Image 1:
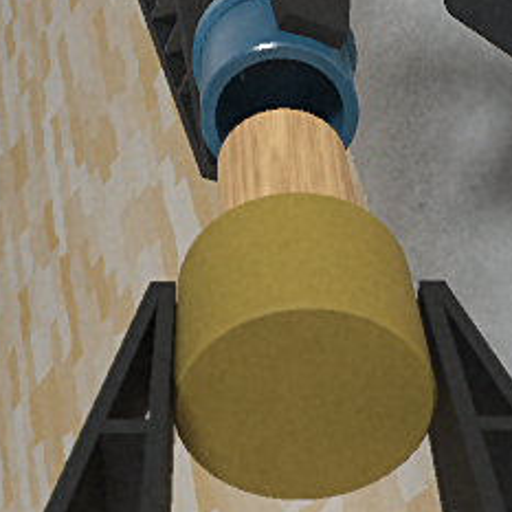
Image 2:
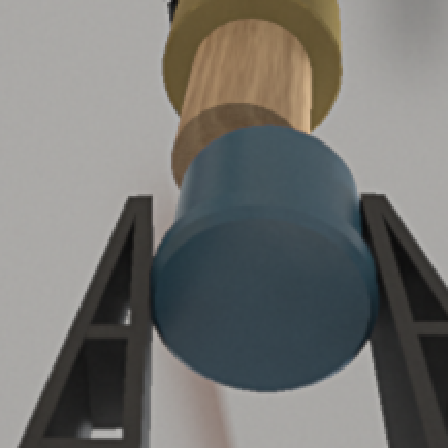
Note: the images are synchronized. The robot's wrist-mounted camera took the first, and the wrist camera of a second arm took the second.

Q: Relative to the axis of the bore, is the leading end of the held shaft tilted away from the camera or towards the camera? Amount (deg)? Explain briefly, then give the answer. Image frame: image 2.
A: Leading end at [239, 165]
50 mm back along its center line: [256, 29]
If it were straight, that would be at [256, 29]
The difference has a component of 0.5 px towards the camera
At about 5.2 px/mm, that's 0.5 / 5.2 = 0.1 mm
Its tail end leans asin(0.1 / 50) = 0° that way
So: 0°

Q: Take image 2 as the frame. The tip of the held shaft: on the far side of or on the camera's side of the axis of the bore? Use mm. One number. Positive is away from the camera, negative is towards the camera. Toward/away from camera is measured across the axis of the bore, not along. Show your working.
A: Image 2: leading end at [239, 165], bore at [268, 203]
Image 1: leading end at [282, 166], bore at [279, 117]
Let g be the gap along the axis, d the offset away from image 2's camera, and s the offset to the right in image 2
s ≈ -4.5 mm
In image 2 it looks 5.1 mm out along the axis: 0.52 g - 0.86 d - 0.02 s = 5.1
In image 1 it looks -0.2 mm across the axis (right is positive): -0.9 d + 0.43 s = -0.2
Solving: g = 6.4 mm, d = -1.9 mm
So: -1.9
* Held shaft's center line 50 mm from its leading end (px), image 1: [302, 388]
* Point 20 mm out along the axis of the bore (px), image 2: [273, 135]
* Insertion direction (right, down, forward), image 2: [-0.10, 0.49, -0.86]
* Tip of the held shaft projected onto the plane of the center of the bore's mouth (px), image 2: [236, 188]
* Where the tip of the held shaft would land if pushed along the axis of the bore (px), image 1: [280, 145]
